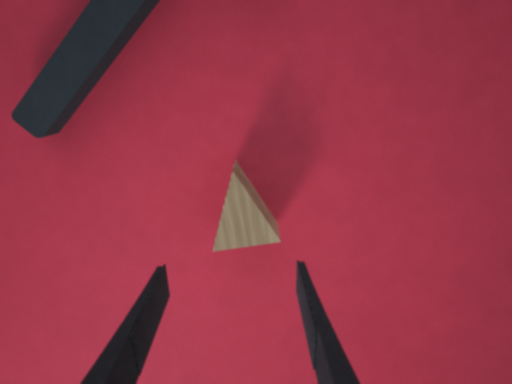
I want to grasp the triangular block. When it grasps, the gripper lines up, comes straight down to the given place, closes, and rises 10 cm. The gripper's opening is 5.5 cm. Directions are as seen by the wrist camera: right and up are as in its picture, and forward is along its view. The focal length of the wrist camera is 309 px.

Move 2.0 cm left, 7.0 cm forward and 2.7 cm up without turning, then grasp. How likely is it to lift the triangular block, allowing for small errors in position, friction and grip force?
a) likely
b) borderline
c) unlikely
c
